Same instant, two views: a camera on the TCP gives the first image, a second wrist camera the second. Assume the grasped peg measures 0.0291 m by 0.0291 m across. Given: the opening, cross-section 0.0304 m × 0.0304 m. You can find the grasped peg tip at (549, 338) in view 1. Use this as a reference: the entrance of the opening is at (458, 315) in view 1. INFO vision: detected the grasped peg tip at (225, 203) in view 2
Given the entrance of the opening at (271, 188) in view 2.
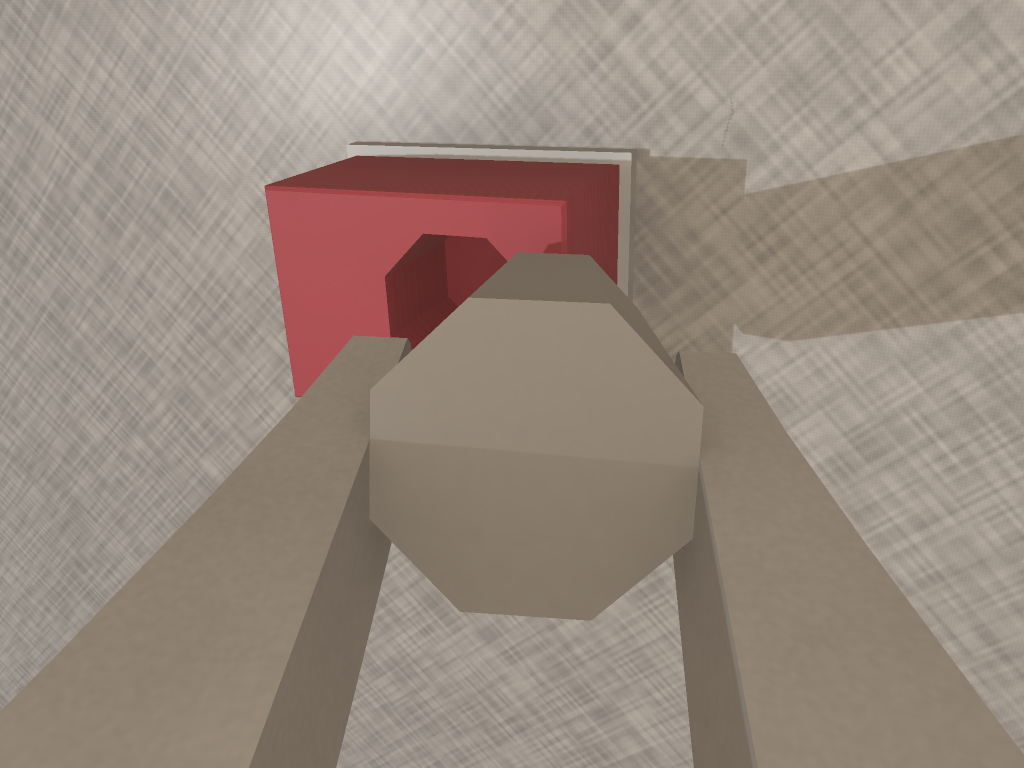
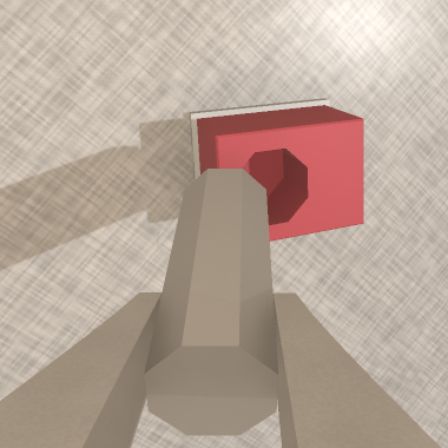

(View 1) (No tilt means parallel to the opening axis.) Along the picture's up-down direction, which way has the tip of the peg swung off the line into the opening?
Downward
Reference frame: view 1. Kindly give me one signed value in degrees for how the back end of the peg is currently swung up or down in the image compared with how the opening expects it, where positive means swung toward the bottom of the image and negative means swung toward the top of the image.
-13.3°
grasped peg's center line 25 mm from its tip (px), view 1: (545, 365)
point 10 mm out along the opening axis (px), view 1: (435, 333)
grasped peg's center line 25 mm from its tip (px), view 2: (222, 249)
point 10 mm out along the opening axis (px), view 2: (281, 196)
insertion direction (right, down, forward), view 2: [-0.30, -0.16, 0.94]
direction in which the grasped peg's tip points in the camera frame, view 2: [0.00, -0.39, 0.92]
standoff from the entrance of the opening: 7.1 mm
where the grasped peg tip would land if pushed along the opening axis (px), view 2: (220, 196)
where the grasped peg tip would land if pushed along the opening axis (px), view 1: (562, 324)
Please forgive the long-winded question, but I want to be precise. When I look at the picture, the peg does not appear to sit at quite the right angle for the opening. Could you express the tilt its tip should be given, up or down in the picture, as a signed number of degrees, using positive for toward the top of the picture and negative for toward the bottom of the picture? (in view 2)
-13.5°
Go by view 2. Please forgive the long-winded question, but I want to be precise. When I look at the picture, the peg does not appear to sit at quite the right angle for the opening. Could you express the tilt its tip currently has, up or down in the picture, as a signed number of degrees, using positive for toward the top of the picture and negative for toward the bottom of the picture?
+13.5°
